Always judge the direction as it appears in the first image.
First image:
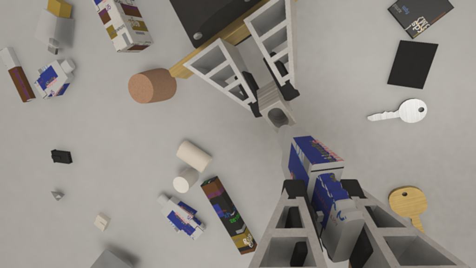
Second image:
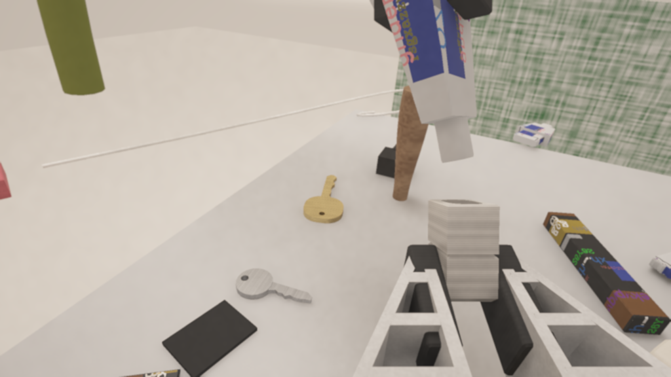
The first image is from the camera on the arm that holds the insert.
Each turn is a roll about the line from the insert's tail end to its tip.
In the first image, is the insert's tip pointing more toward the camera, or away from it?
Away
